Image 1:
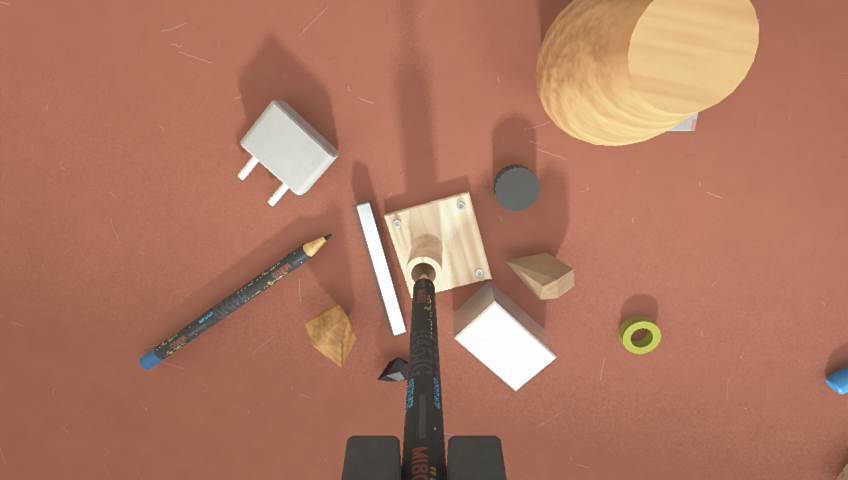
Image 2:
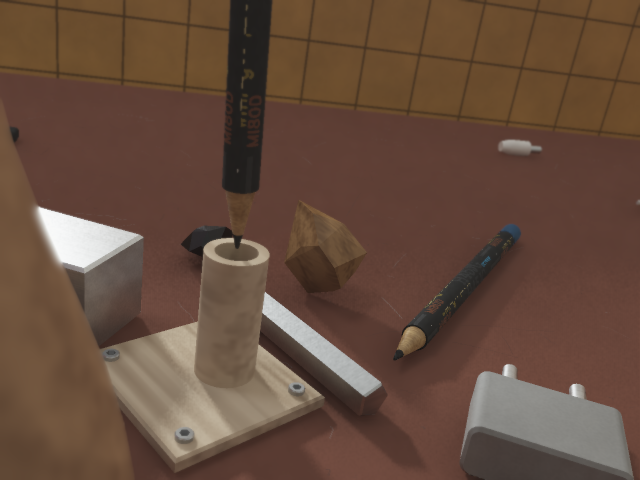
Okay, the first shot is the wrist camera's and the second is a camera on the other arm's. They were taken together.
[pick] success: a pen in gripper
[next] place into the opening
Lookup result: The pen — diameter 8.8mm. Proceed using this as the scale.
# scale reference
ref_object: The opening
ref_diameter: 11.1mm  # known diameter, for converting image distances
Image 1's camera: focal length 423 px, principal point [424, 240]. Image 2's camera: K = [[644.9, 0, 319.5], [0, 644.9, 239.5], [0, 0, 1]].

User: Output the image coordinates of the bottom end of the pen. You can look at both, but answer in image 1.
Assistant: [424, 273]
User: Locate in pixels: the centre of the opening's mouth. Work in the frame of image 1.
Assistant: [423, 274]
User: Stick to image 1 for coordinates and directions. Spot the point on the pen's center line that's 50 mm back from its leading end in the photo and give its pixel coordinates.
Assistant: [424, 328]
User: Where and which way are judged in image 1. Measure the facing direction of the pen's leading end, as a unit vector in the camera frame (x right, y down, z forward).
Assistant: [0.00, -0.28, 0.96]
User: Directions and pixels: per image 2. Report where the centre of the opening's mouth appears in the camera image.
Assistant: [236, 251]
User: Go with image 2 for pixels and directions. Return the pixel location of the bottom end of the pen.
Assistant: [237, 248]
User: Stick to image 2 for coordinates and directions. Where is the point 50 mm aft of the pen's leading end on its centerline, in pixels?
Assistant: [249, 39]
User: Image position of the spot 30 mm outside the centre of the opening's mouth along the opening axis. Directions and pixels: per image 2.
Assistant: [249, 133]
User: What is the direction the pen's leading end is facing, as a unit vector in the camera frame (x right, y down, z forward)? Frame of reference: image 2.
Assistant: [-0.11, 0.90, 0.43]
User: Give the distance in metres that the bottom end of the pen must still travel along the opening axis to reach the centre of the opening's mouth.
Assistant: 0.001 m
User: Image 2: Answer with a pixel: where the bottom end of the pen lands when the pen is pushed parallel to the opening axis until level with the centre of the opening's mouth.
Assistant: [236, 252]
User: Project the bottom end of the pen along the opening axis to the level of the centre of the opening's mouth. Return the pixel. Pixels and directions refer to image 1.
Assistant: [424, 272]
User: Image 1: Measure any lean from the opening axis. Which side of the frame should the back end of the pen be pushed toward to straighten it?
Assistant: Left
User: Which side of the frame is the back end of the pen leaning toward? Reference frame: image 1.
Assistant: Right
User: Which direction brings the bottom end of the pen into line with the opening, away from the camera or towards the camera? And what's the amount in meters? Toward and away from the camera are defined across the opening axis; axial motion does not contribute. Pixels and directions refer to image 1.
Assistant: away, 0.001 m
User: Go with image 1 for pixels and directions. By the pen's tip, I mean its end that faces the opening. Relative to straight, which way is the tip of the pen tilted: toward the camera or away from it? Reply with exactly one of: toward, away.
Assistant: away
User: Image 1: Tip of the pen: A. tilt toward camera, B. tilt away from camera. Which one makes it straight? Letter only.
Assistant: A
